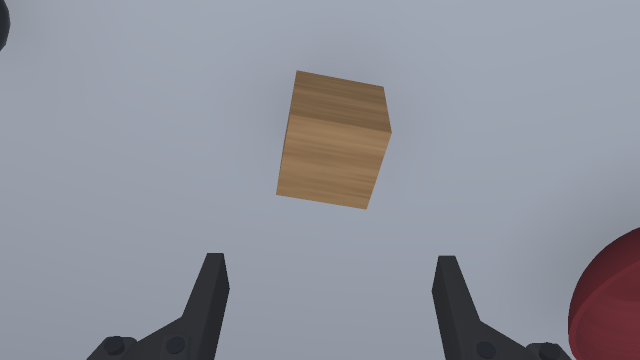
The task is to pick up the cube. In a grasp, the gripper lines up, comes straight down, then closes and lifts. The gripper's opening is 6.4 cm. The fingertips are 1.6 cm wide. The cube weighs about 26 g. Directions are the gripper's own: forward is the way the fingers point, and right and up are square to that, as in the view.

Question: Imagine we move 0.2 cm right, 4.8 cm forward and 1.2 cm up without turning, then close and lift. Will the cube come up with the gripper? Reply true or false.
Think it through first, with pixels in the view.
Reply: Open fingertips: (249, 153) and (422, 154)
Their height above the table: 2.9 cm
Way in: clear.
The fingers overlap it by 0.7 cm from their tips.
Width at the pads: 3.8 cm
Once gripped, the pads press on it about 10° from head-on.
Weight: about 26 g
Center of mass: (331, 139), 0.1 cm horizontally from the middle of where it's gripped
The pads can hold that.
Answer: true
